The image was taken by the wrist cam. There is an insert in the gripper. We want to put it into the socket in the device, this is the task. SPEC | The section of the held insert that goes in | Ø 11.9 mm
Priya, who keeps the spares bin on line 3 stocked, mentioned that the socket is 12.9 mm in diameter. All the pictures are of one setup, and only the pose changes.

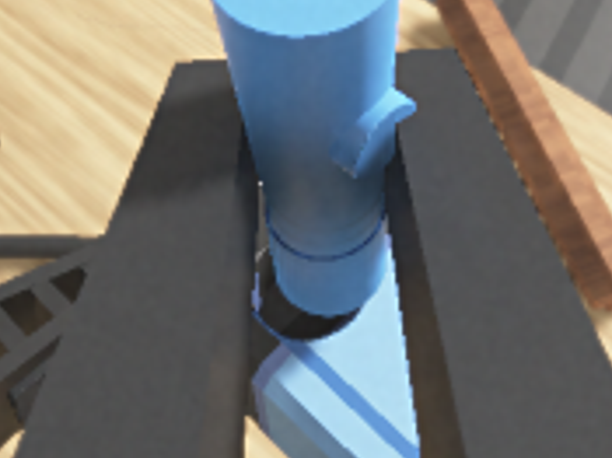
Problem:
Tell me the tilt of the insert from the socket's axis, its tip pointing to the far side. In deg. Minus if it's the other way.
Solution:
0.9

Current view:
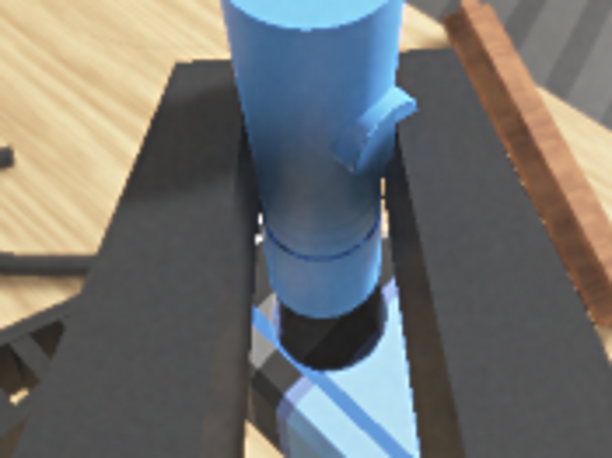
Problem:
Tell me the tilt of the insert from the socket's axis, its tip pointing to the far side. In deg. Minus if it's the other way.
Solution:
0.2

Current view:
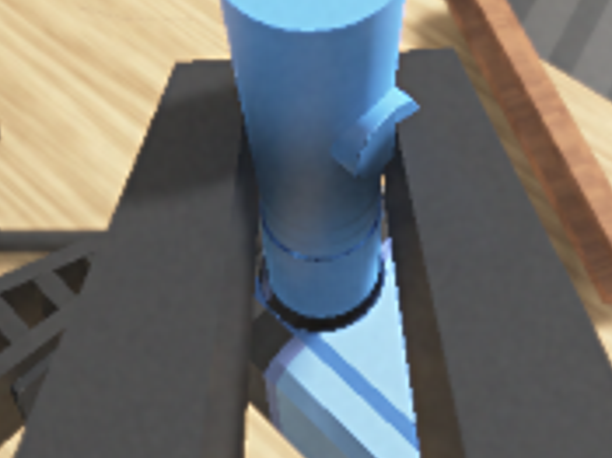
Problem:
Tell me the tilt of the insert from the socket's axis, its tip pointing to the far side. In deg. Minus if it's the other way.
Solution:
0.4

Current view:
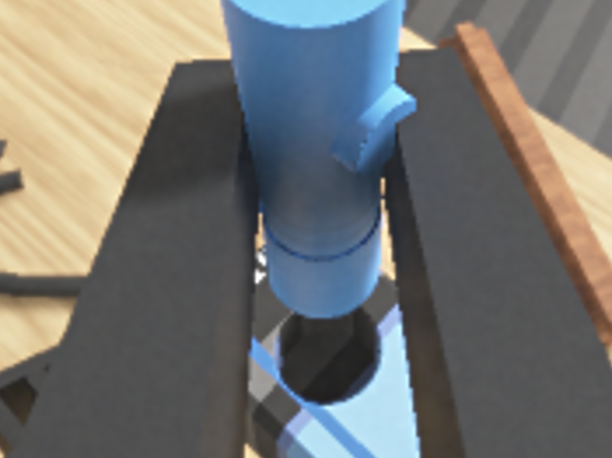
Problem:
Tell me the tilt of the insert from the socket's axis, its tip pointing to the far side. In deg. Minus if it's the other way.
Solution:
0.0

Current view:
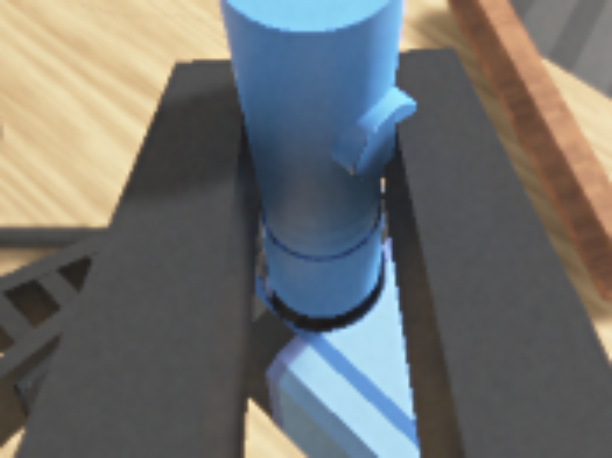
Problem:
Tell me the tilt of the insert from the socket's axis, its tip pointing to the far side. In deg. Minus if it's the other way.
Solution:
0.2

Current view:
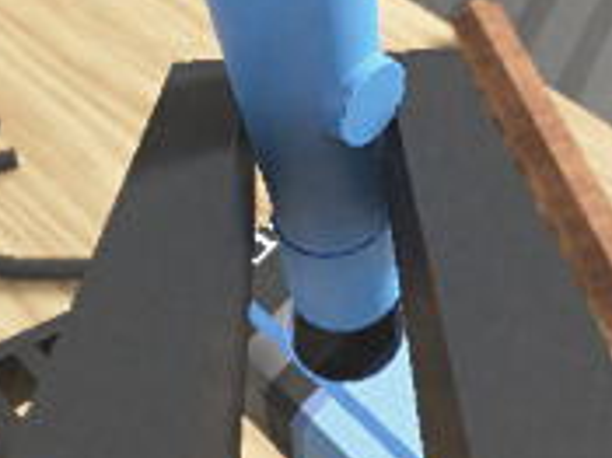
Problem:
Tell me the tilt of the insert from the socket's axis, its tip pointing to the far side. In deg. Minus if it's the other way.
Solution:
-7.1

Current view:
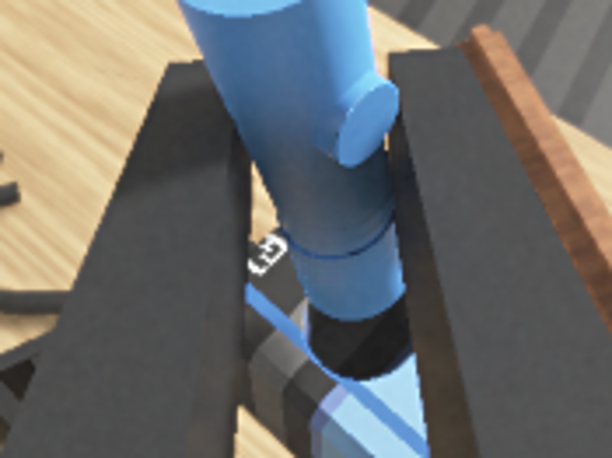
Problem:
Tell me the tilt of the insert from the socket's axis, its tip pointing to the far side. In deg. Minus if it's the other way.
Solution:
1.5

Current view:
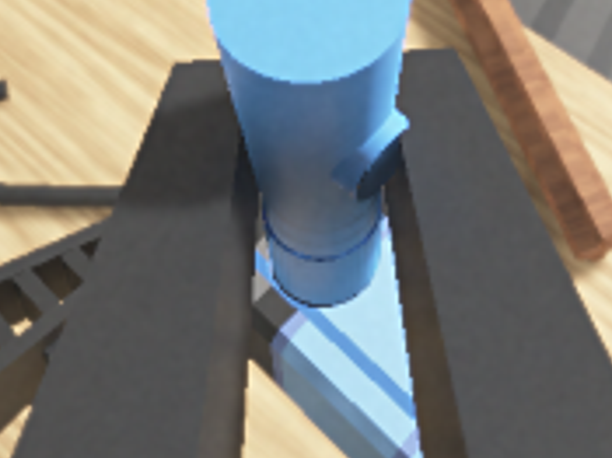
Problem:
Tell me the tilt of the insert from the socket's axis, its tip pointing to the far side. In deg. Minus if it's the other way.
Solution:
2.3
